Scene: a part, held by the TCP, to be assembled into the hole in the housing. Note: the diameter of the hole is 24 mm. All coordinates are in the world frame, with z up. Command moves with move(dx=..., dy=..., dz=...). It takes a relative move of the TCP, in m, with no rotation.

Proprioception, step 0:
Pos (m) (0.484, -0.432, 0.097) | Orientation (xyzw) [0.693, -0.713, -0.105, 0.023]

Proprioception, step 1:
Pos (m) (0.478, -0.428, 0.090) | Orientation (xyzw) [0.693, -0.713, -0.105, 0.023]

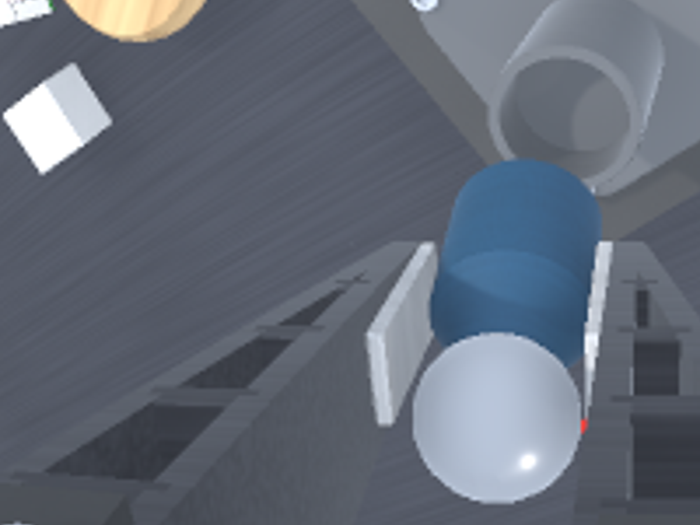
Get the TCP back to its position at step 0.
move(dx=0.006, dy=-0.004, dz=0.007)
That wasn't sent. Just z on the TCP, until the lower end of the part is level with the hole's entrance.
move(dx=0.000, dy=0.000, dz=-0.031)
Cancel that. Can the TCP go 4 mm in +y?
move(dx=0.000, dy=0.004, dz=0.000)
